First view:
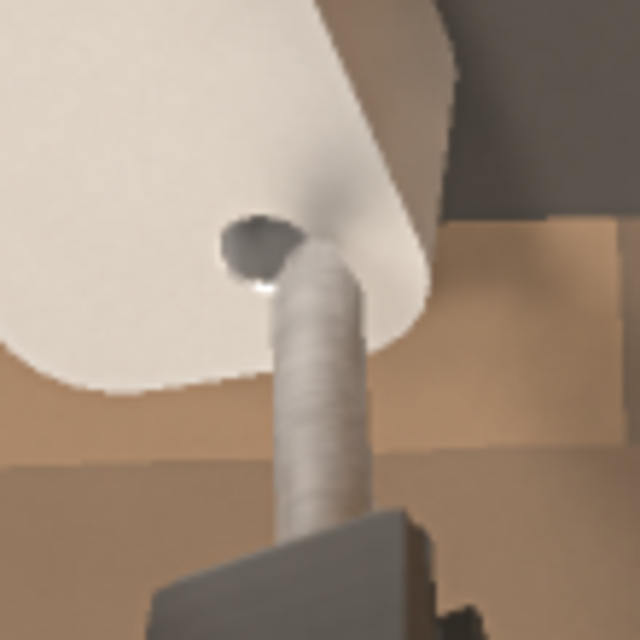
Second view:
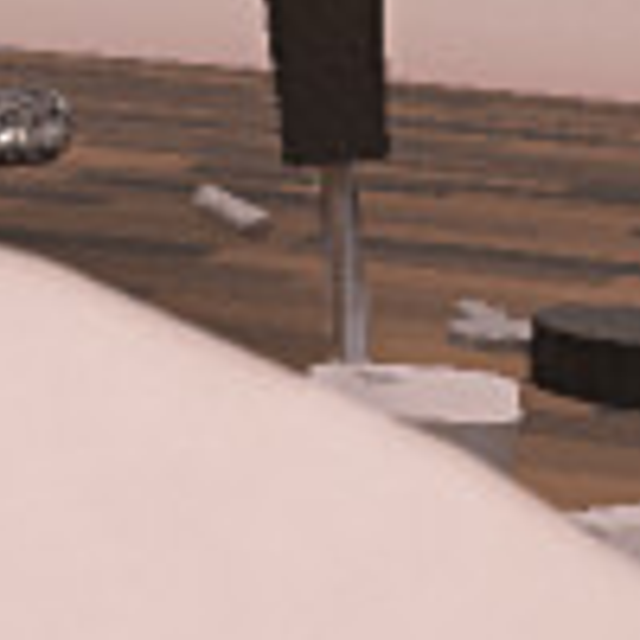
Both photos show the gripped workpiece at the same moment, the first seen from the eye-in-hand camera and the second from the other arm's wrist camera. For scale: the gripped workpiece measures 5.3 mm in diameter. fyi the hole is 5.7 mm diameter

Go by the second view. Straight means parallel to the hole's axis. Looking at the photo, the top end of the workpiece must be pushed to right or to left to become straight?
right
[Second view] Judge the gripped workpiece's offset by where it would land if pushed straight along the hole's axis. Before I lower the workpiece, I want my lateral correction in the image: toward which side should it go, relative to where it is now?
The right.
